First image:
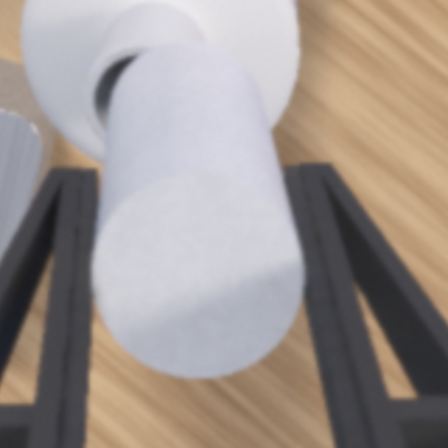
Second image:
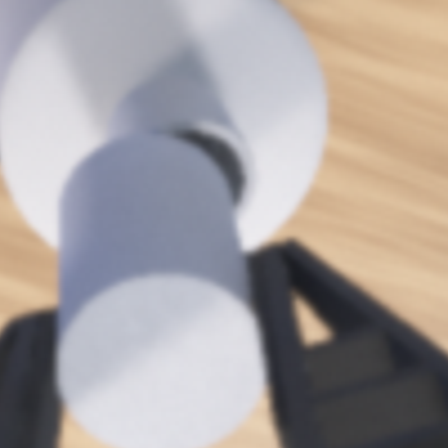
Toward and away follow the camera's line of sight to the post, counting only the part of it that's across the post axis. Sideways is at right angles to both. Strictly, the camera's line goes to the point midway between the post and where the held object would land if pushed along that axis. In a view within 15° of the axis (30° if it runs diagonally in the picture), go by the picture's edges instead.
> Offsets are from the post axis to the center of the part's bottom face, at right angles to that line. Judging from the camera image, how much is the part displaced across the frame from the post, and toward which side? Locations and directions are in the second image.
5 mm toward the left
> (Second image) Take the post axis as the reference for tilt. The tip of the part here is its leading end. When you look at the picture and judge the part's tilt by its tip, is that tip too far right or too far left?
The tip is too far right.
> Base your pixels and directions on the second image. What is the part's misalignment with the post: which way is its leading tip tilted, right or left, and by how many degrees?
Right, 6 degrees
